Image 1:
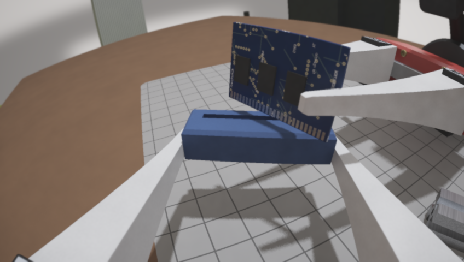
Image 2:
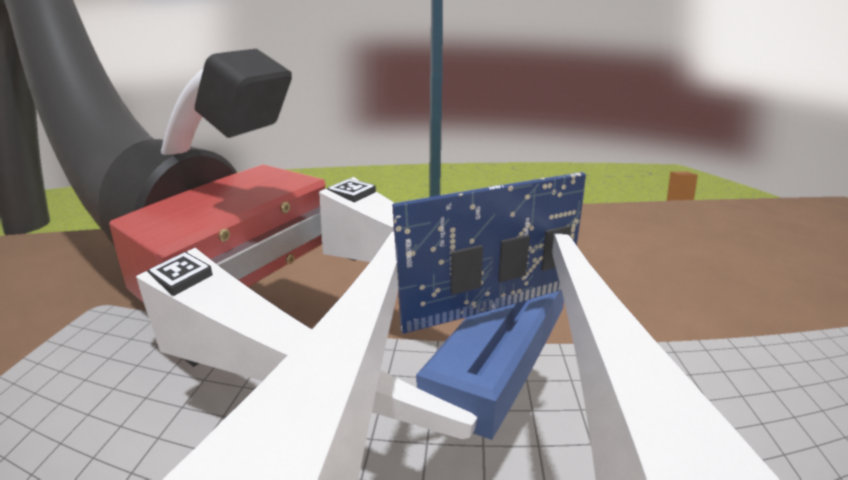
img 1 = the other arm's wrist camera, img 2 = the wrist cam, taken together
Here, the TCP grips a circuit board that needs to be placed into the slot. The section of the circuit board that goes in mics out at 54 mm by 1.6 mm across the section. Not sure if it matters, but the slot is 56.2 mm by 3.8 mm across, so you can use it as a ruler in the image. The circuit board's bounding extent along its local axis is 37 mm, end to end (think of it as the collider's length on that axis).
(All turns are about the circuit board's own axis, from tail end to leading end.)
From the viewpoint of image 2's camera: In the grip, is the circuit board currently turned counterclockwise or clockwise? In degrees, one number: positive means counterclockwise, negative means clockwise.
+26
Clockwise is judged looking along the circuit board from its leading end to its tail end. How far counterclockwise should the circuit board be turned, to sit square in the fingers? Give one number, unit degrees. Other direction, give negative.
+26
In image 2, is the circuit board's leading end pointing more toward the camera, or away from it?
Away
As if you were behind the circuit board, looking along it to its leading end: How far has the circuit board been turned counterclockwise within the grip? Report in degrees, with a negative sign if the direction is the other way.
+26
